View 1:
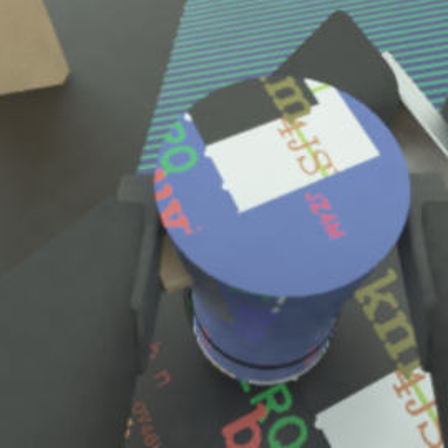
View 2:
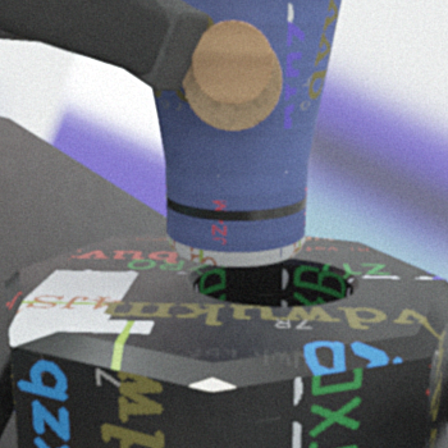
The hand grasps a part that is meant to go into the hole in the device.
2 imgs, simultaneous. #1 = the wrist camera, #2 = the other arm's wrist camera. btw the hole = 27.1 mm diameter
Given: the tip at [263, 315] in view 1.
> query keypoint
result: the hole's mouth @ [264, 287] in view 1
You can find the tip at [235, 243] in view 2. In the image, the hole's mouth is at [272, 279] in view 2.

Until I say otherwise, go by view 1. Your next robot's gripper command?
Tilt the part's tail end 5° left, pivoting on its tip. Move the part 7.2 mm to the far side. Then slide it straight in.
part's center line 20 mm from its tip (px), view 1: [271, 260]
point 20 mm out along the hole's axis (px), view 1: [261, 237]
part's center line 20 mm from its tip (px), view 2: [236, 127]
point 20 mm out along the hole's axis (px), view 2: [275, 161]
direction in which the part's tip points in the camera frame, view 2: [0.00, 0.95, 0.31]
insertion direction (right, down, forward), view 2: [-0.01, 0.97, 0.23]
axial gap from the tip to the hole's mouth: 5.4 mm
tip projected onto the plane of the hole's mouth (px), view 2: [235, 273]
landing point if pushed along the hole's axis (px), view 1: [264, 327]
